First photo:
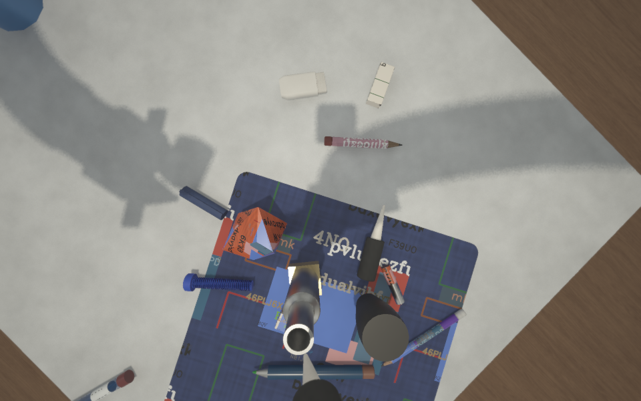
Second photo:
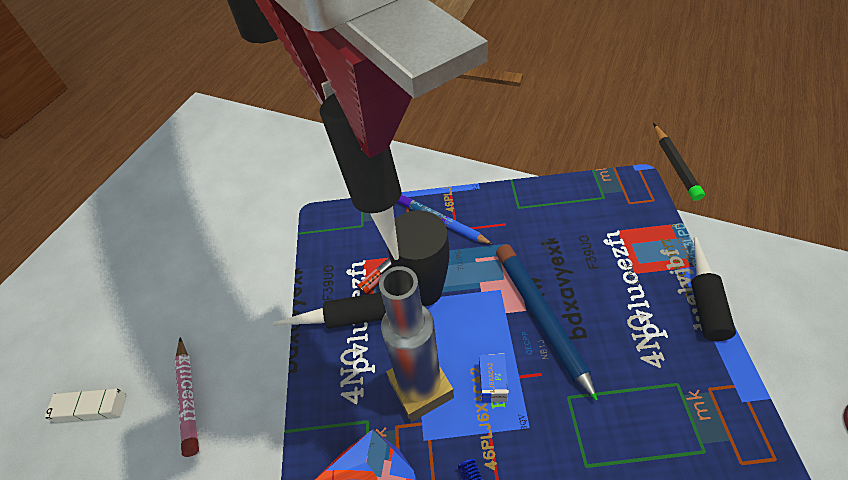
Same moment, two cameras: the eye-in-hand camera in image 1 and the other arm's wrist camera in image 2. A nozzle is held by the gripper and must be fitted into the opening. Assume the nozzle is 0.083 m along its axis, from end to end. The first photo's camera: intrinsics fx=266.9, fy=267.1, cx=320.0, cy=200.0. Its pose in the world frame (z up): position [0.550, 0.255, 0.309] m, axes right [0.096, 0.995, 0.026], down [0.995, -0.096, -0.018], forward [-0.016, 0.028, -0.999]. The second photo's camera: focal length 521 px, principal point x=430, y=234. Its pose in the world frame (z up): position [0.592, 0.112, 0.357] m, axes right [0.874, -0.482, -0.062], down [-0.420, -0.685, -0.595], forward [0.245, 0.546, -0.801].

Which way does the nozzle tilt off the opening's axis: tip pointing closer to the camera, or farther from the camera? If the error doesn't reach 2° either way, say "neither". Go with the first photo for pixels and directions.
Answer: Farther

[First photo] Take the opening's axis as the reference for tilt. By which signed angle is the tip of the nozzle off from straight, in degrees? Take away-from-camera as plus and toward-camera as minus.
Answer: +3°

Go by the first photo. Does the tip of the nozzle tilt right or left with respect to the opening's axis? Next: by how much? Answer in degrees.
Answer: Left, 8°

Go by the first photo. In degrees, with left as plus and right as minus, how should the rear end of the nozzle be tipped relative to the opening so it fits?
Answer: +8°

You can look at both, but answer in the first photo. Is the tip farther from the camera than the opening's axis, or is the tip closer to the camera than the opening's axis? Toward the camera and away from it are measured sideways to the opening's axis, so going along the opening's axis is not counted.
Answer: Farther

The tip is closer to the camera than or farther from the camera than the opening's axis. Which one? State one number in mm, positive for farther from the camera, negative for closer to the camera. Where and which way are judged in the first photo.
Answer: +2.1

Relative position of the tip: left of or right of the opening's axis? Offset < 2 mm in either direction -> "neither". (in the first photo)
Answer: Right

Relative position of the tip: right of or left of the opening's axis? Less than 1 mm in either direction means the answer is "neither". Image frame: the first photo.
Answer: Right
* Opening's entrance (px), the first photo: x=298, y=339
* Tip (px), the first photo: x=305, y=355
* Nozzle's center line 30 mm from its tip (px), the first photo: x=313, y=390
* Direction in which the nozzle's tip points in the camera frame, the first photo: [-0.17, 0.06, 0.98]
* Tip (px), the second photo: x=396, y=257
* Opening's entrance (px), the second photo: x=398, y=282
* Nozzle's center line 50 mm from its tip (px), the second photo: x=370, y=175
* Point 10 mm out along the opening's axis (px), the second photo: x=396, y=271
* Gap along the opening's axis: 13.0 mm
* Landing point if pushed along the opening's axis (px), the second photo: x=399, y=273
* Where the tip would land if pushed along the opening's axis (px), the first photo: x=306, y=343

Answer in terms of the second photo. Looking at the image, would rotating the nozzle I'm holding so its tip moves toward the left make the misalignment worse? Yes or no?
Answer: No

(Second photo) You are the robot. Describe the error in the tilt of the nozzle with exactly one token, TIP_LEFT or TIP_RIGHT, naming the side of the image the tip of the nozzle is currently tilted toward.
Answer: TIP_RIGHT
